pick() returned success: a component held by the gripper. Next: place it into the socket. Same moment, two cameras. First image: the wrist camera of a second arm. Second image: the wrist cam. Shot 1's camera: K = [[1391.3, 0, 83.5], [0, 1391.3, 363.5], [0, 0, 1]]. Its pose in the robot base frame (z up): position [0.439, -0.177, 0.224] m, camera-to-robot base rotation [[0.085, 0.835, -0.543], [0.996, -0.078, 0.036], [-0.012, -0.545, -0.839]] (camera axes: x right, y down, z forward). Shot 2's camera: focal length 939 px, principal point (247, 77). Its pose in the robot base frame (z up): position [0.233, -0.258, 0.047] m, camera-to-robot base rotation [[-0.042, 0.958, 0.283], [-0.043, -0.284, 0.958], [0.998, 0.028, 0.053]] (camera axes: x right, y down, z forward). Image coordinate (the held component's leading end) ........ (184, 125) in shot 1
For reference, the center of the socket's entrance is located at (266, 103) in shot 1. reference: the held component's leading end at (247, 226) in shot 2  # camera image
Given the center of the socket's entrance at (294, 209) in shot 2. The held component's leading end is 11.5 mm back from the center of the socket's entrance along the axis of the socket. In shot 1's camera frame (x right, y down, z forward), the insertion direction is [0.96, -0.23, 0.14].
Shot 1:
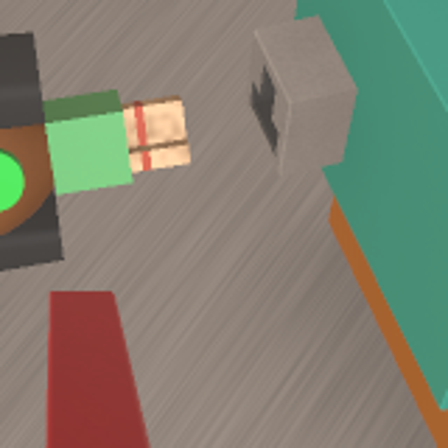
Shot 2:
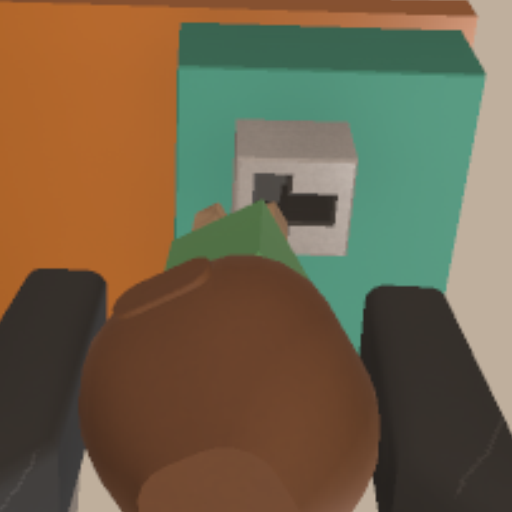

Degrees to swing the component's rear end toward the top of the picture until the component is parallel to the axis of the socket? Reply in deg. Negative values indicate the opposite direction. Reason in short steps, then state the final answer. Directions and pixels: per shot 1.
Tip at (184, 125)
30 mm back along its center line: (2, 154)
If it were straight, that would be at (6, 165)
The difference has a component of 11.2 px toward the top of the picture
At about 6.25 px/mm, that's 11.2 / 6.25 = 1.8 mm
Its rear end leans asin(1.8 / 30) = 3° that way, so its tip points toward the bottom of the picture
=> -3
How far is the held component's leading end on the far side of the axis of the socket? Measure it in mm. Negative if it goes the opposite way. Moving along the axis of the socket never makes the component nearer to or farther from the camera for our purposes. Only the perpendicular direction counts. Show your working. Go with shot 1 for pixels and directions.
Shot 1: tip at (184, 125), socket at (266, 103)
Shot 2: tip at (247, 226), socket at (294, 209)
Let g be the gap along the axis, d the offset away from shot 1's camera, and s the offset downward in shot 1
s ≈ 0.6 mm
In shot 1 it looks 13.6 mm out along the axis: 0.95 g + 0.3 d = 13.6
In shot 2 it looks 1.3 mm out along the axis: 0.58 g - 0.63 d + 0.51 s = 1.3
Solving: g = 11.5 mm, d = 9.0 mm
=> 9.0
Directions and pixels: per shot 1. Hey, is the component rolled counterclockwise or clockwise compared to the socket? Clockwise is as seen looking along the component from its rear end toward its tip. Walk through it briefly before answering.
Across its tip, its midline runs from (181, 98) to (187, 152)
Matched to the socket, that would run from (183, 106) to (185, 144)
So it's rolled about 31° counterclockwise
=> Counterclockwise
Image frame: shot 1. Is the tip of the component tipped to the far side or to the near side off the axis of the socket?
Near side
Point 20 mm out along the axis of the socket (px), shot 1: (145, 130)
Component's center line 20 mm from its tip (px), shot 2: (239, 313)
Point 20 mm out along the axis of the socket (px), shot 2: (307, 305)
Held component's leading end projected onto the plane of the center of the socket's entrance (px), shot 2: (244, 176)
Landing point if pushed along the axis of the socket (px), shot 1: (250, 111)
